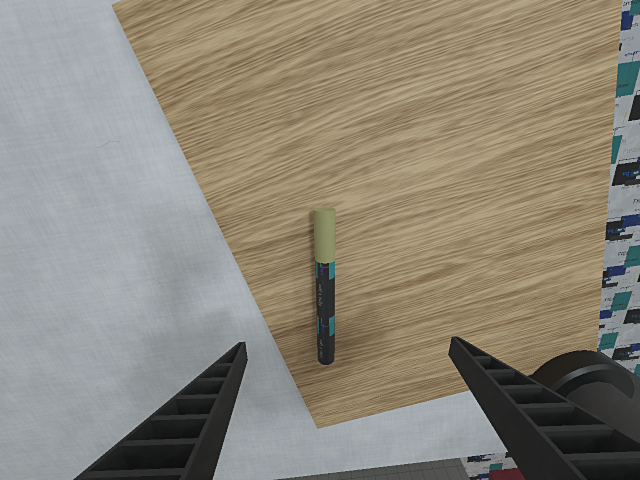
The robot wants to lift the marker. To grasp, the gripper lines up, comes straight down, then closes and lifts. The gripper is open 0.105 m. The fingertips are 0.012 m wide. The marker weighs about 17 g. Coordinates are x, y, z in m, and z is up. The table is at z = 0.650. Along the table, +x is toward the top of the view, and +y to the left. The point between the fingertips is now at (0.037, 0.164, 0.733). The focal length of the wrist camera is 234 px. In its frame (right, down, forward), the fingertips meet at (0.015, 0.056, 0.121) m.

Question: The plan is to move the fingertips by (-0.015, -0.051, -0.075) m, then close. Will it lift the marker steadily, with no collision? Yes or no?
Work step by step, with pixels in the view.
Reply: Open fingertips: (333, 295) and (456, 292)
Their height above the table: 0.008 m
Way in: a finger hits the marker at (330, 306).
Answer: No

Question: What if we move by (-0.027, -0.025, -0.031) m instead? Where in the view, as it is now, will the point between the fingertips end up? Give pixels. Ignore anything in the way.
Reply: (377, 345)

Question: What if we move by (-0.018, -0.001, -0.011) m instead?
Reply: (346, 358)
